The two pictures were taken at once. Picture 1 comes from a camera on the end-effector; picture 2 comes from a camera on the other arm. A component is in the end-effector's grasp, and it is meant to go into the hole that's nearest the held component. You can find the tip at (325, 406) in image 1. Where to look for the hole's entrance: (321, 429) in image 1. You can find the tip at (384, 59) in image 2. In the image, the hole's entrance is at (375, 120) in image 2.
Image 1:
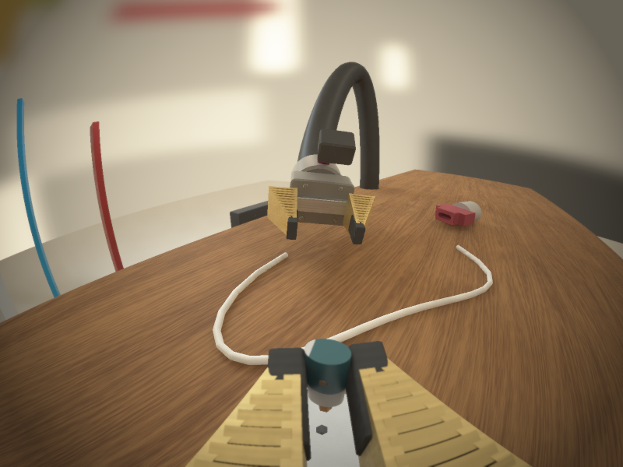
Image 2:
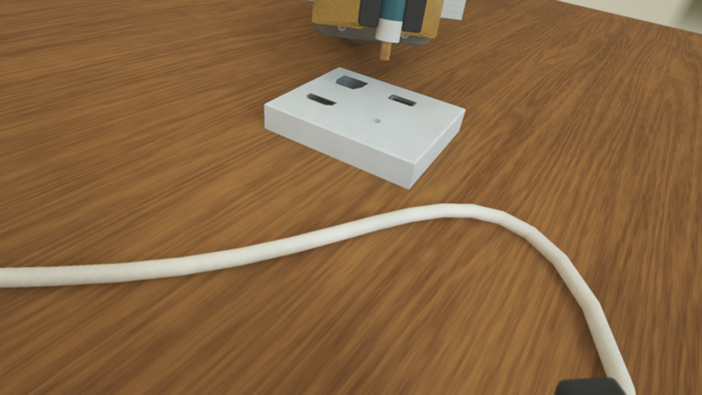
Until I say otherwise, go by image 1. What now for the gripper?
Swing the component's tail end 7° further from the camera, pivoting on its tip. Twist it 12° clockwise, as seen from its tail end. Shift the component 1 mm to the left and 4 mm further from the camera. Then guide it straight in.
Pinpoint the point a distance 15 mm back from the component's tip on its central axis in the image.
(326, 384)
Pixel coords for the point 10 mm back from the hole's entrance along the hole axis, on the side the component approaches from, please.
(322, 418)
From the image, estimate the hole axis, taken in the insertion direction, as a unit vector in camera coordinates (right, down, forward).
[0.01, 0.94, 0.35]
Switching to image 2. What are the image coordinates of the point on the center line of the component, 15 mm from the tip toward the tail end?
(390, 21)
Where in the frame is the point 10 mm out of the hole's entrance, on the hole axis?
(379, 100)
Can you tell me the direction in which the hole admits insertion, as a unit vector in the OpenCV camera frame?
[-0.11, 0.78, 0.62]
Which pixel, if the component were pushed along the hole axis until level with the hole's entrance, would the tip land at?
(374, 116)
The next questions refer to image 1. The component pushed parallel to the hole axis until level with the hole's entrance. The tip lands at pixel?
(323, 439)
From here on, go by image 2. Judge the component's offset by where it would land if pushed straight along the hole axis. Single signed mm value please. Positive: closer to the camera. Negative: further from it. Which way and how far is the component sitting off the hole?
-4
